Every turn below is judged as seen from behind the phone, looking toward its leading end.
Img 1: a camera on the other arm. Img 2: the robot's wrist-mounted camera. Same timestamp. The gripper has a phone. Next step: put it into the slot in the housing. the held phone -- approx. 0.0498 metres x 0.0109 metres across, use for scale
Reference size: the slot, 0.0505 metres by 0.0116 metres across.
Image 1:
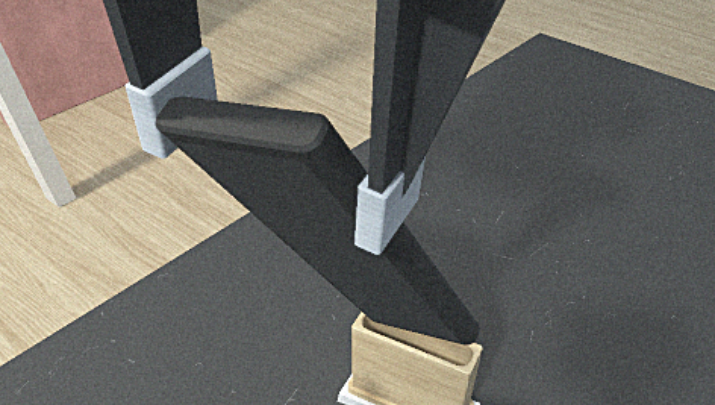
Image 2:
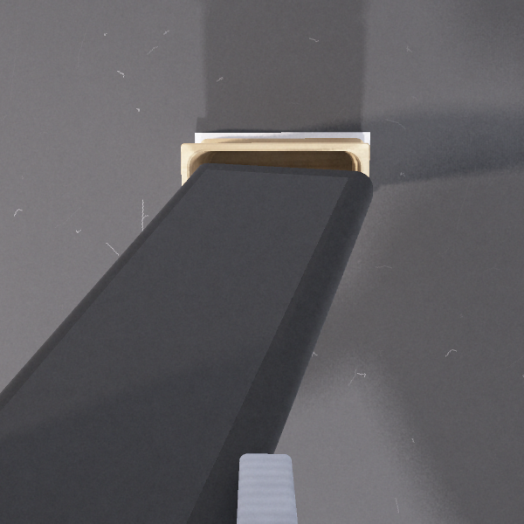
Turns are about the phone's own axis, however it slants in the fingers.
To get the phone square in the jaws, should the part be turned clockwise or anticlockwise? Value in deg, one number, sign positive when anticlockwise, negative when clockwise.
-6

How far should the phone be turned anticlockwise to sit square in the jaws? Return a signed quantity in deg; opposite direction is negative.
-6
